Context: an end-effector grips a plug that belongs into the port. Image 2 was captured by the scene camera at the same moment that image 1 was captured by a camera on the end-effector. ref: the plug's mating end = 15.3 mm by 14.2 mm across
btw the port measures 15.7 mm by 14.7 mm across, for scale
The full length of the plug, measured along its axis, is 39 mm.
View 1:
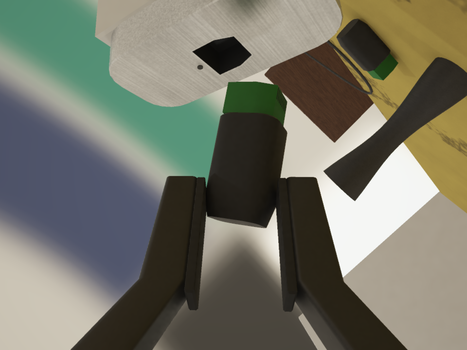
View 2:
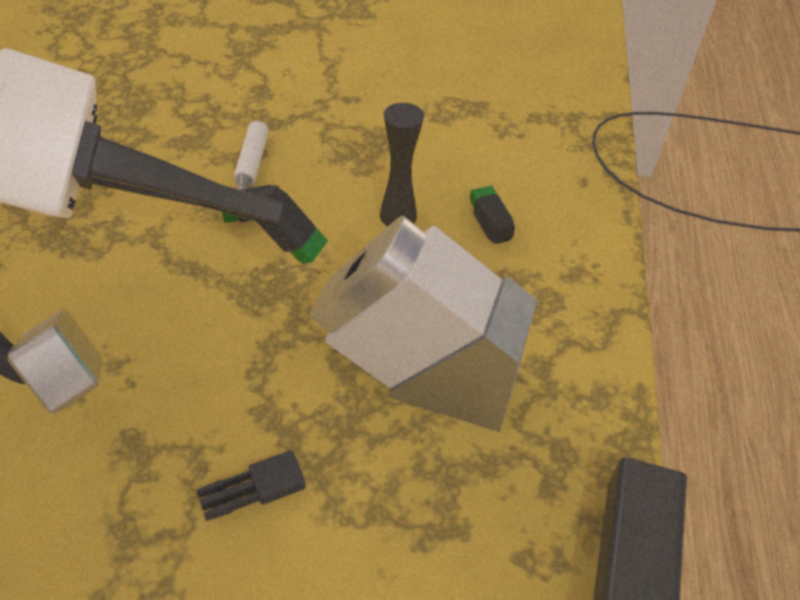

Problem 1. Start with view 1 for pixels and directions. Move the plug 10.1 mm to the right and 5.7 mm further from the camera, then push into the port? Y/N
No. That move goes the wrong way. Swing the plug's tail end 14.4° to the right and 8.7° nearer to the camera, pivoting on its tip. Roll it 11.7° anticlockwise, as seen from its tail end. Shift the plug 10.1 mm to the left and 5.7 mm further from the camera. Then push it straight in.

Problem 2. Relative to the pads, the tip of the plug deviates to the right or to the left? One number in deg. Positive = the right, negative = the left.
9.5
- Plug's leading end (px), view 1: x=259, y=93
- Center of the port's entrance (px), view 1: x=224, y=55
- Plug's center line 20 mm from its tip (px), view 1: x=248, y=157
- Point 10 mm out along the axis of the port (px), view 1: x=226, y=80
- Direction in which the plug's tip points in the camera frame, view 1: [0.18, -0.97, 0.19]
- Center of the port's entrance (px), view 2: x=354, y=266
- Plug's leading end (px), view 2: x=312, y=253
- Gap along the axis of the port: 19.6 mm
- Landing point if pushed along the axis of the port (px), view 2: x=343, y=276
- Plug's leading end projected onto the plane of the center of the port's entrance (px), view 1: x=254, y=40

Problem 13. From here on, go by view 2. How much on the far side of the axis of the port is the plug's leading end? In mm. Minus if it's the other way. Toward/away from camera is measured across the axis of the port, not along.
8.9

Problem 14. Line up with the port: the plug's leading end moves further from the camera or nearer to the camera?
Nearer
